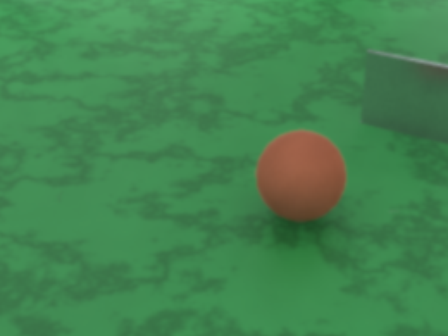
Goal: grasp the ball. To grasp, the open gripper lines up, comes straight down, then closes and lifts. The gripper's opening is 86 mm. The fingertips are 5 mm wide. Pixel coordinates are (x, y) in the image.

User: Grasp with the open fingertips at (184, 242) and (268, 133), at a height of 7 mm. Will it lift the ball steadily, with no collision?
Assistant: No.
